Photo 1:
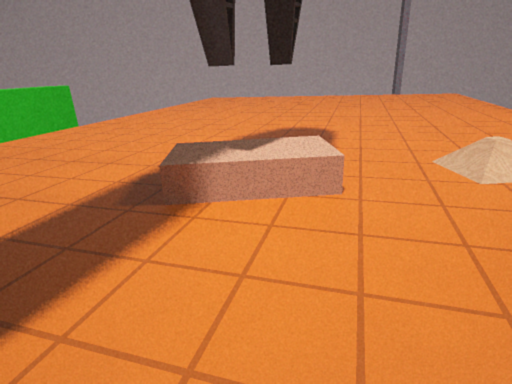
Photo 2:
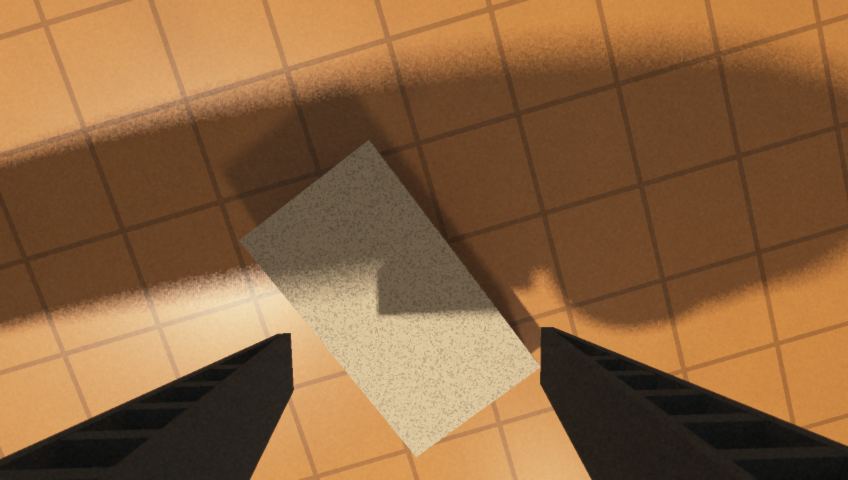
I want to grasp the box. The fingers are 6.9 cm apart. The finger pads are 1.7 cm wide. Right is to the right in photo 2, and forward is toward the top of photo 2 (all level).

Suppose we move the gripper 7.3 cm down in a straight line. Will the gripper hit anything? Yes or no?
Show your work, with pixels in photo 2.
Path of the gripper's tip: (417, 358) to (415, 295)
Height above the table: 8.1 cm to 0.8 cm
After 5.5 cm, a finger hits the box at (320, 288).
Answer: Yes
